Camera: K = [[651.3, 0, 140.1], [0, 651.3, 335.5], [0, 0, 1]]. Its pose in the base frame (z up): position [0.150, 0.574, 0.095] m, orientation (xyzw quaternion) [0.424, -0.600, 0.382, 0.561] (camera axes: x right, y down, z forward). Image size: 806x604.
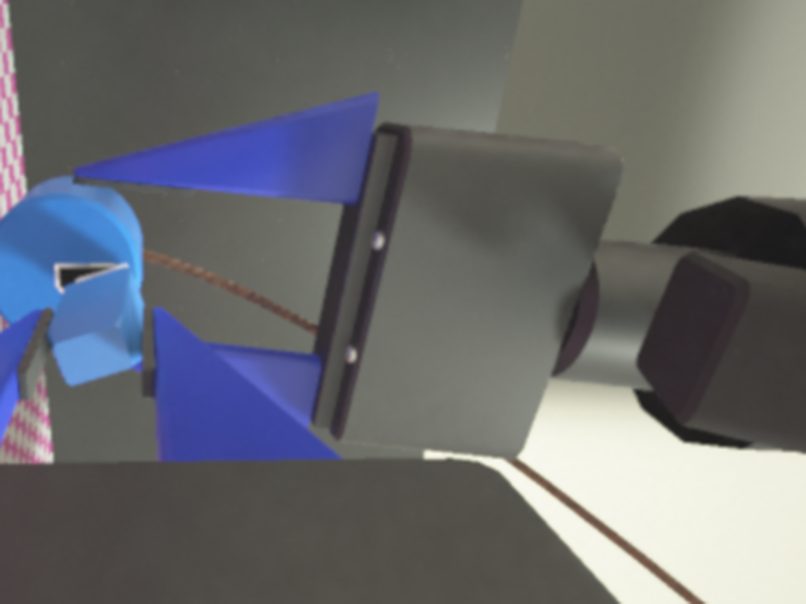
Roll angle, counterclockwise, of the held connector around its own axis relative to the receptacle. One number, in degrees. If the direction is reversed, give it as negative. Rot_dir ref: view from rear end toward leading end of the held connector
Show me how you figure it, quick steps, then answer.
Across its leading end, its midline runs from (81, 292) to (131, 276)
Matched to the receptacle, that would run from (80, 285) to (133, 284)
So it's rolled about 17° counterclockwise
Final answer: 17

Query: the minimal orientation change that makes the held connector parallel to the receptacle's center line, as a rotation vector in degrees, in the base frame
[0, 0, 0]

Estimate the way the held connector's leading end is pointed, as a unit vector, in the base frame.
[0.02, -1.00, -0.07]

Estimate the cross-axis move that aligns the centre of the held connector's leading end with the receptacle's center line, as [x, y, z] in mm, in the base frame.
[0.5, 0.4, -5.7]

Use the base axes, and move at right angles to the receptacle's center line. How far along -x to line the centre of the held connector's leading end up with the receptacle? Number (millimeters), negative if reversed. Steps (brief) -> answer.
Move right ≈ -5.6 mm, along [-0.26, -0.07, 0.96]
Move to the far side ≈ 1.0 mm, along [-0.96, 0.00, -0.26]
x: -5.6 × -0.26 + 1.0 × -0.96 = 0.5 mm
Final answer: -0.5

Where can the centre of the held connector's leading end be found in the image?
(106, 284)

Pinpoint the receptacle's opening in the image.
(86, 281)

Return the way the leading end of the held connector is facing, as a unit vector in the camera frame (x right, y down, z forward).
[0.01, -0.36, 0.93]

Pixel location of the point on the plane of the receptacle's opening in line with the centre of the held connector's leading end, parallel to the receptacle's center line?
(106, 283)
